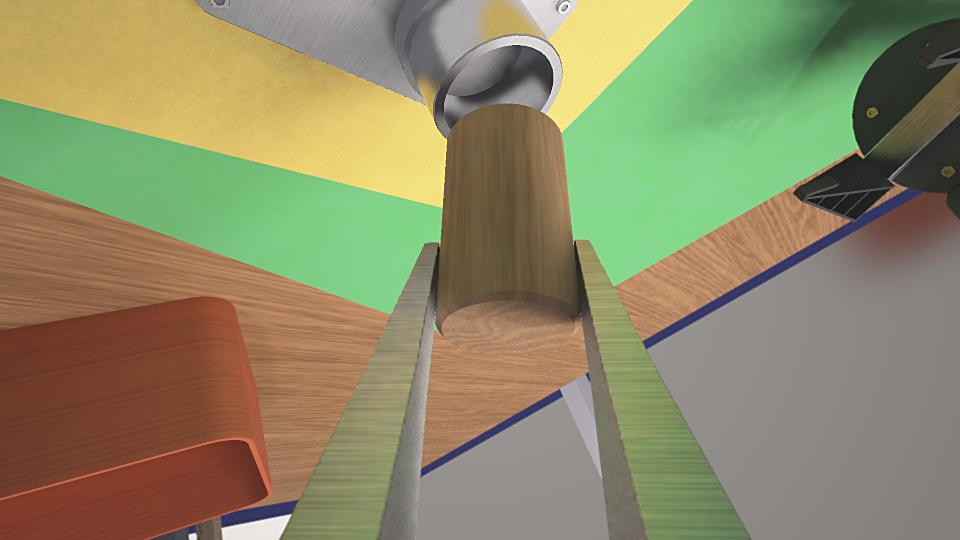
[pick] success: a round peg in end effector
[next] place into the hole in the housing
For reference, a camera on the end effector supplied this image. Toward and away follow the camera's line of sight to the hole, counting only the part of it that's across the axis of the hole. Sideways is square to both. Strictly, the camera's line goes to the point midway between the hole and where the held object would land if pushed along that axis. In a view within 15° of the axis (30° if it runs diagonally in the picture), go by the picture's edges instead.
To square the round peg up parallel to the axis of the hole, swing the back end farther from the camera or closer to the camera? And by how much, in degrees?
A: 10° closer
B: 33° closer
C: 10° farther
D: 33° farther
C
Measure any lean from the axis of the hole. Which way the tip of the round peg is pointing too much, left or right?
It points too much to the right.
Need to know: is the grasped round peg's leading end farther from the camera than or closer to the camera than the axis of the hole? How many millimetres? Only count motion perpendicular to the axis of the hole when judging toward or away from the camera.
0 mm
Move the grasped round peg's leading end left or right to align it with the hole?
right
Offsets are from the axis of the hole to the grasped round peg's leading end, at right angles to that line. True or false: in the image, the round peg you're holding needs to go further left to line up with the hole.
False
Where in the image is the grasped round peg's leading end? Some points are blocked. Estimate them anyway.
(504, 145)
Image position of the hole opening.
(499, 97)
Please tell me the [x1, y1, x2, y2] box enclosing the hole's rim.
[443, 45, 553, 142]
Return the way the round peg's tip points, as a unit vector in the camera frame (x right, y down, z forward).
[0.01, -0.85, 0.53]
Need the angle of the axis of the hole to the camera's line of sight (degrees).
47
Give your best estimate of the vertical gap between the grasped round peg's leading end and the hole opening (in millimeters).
15
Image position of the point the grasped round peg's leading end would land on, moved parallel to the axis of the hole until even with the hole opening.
(484, 107)
